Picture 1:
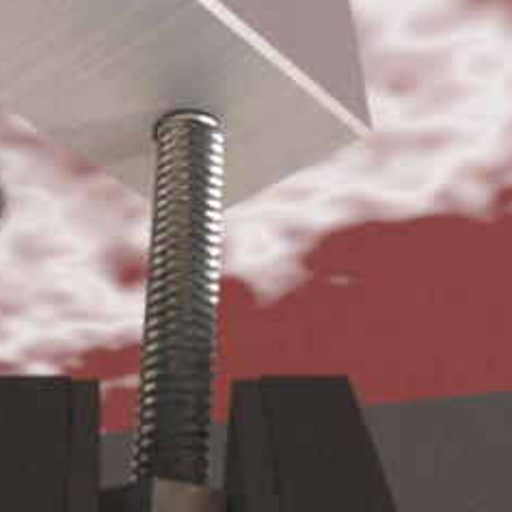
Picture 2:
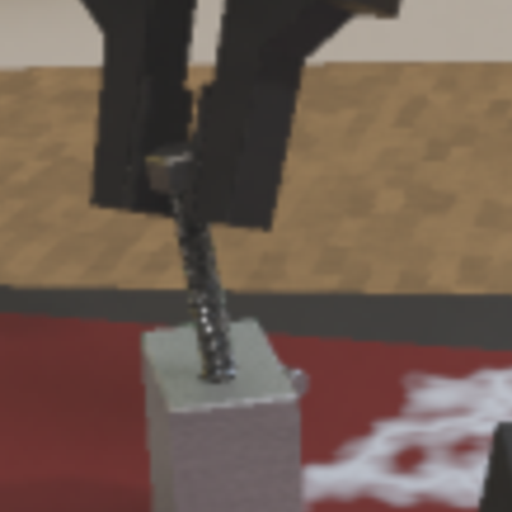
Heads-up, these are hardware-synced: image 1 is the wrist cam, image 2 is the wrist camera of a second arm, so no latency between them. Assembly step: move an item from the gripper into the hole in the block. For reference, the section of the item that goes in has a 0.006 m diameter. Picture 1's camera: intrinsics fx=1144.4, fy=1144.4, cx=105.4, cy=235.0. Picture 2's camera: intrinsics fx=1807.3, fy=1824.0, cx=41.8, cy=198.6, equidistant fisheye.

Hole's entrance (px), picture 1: (186, 132)
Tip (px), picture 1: (191, 131)
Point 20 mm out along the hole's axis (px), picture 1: (197, 326)
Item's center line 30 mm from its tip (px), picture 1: (171, 458)
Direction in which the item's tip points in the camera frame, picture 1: [0.09, -0.86, 0.50]
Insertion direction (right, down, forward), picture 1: [0.00, -0.82, 0.58]
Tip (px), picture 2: (220, 372)
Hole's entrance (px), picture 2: (216, 376)
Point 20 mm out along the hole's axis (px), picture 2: (209, 261)
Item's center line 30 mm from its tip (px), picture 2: (187, 202)
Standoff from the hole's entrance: 0 mm
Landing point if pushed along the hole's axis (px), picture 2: (220, 375)
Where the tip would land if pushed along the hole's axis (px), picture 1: (190, 127)
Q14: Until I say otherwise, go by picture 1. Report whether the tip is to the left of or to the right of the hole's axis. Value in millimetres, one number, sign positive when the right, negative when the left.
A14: 0
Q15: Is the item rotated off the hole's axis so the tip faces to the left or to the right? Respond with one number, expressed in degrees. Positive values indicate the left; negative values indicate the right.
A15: -5.4
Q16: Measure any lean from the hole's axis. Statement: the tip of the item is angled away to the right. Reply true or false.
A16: true
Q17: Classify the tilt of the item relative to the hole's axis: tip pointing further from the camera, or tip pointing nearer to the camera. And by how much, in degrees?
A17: Nearer, 4.4°
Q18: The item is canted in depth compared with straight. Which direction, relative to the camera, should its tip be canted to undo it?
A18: Away from the camera
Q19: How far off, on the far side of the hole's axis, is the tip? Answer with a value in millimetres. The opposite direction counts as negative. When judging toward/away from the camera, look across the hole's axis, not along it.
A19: -1
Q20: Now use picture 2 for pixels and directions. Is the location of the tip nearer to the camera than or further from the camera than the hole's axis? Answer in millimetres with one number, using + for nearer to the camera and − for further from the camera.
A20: 0
